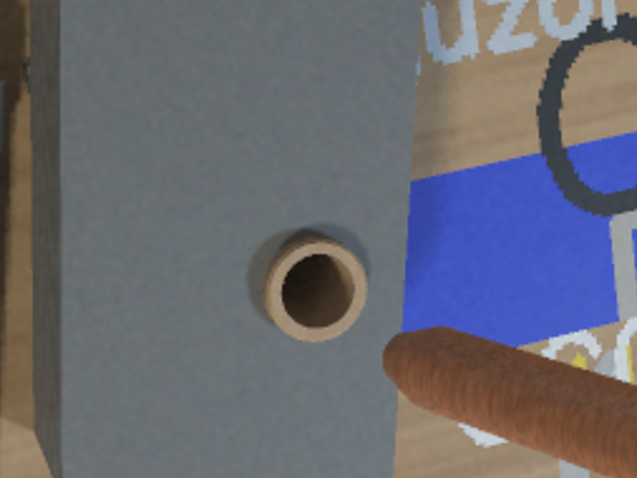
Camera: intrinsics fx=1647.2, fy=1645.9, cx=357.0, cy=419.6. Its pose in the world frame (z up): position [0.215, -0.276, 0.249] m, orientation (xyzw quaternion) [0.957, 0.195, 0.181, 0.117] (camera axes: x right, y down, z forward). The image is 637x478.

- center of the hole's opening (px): [318, 291]
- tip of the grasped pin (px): [401, 356]
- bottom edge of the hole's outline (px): [318, 328]
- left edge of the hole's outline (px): [281, 294]
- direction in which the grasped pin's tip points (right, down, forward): [-0.63, -0.25, 0.74]
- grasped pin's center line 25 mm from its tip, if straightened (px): [496, 432]
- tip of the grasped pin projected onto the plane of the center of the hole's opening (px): [319, 291]
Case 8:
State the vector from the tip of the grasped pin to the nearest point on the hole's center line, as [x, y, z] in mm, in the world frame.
[-0.1, 0.0, 0.0]
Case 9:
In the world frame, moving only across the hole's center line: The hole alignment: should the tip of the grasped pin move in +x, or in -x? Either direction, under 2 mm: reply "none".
none
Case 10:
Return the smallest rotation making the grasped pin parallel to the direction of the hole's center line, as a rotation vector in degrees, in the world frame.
[9, -20, 0]
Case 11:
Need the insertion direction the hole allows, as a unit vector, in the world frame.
[0.00, 0.00, -1.00]
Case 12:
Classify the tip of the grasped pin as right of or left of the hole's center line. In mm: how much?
0 mm
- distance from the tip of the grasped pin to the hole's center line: 0 mm
